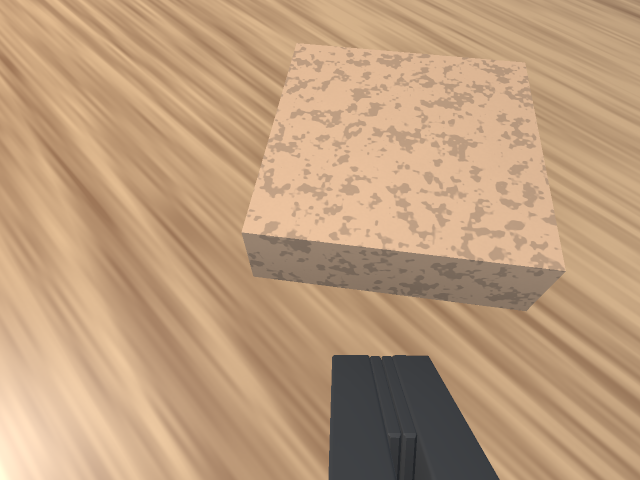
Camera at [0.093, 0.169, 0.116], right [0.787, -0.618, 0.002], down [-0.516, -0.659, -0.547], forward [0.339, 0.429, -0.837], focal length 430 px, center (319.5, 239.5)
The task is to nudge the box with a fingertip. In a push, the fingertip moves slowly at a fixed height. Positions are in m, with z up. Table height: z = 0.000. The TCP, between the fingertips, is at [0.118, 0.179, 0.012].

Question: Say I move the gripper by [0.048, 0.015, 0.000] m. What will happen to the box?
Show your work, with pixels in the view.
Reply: The push goes from [379, 401] to [469, 250].
In the view, it goes mostly up.
The center of mass is at [398, 162].
The push's line passes right of the center of mass.
Pushing up, right of the center of mass, turns it counterclockwise.
Answer: It slides, and turns counterclockwise by about 15° (seen from above).
